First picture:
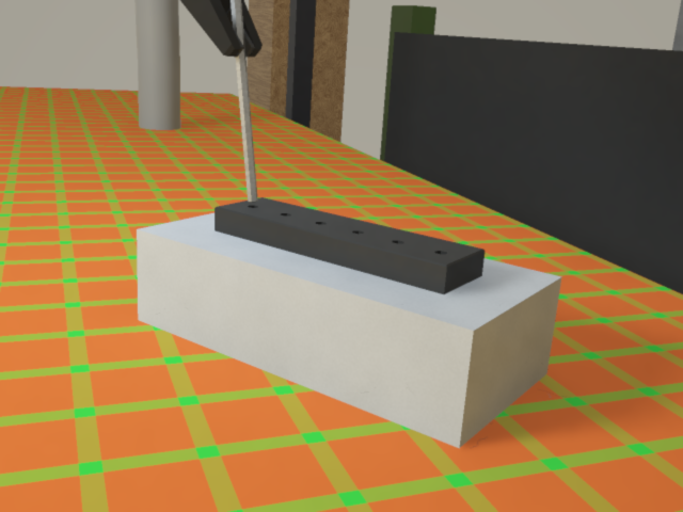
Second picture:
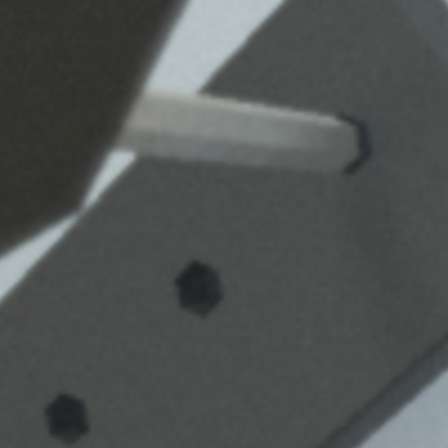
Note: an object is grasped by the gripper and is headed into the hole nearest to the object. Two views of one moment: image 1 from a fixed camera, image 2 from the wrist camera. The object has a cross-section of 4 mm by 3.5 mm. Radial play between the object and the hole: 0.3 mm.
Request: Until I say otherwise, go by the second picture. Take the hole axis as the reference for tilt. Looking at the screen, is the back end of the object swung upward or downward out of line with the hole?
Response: upward
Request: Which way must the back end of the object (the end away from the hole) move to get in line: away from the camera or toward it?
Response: Away from the camera
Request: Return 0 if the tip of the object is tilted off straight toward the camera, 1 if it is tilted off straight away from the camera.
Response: 1
